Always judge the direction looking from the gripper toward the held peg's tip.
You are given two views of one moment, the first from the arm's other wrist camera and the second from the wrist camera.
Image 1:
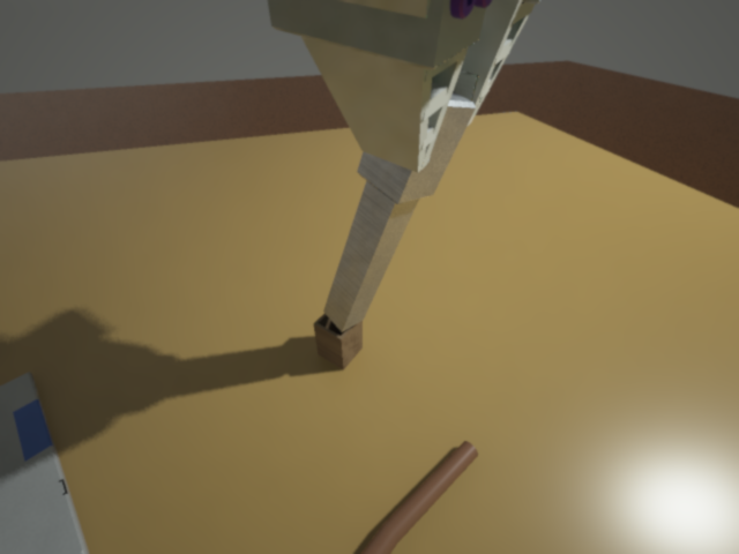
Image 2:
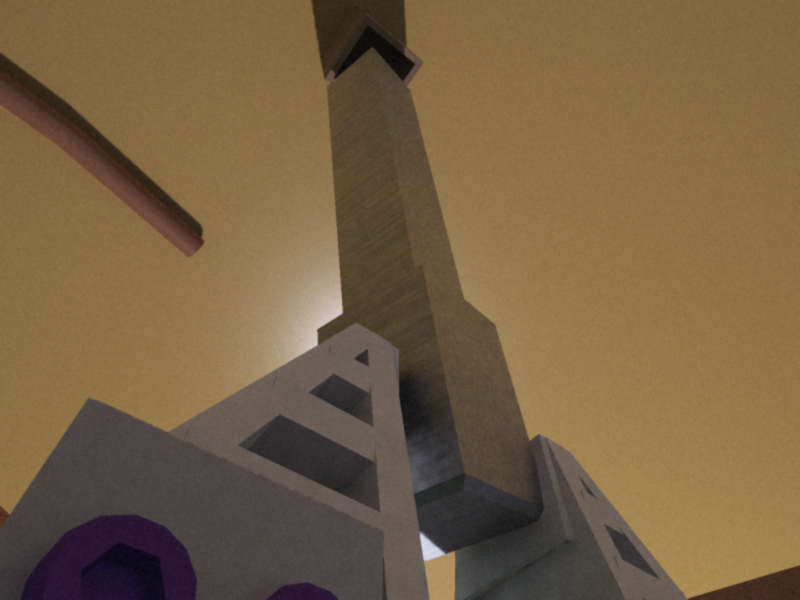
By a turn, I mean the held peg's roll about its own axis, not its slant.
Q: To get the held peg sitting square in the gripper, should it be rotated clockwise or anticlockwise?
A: Anticlockwise
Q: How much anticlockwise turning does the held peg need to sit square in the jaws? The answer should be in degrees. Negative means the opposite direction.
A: 14
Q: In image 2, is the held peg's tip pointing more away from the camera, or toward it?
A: Away
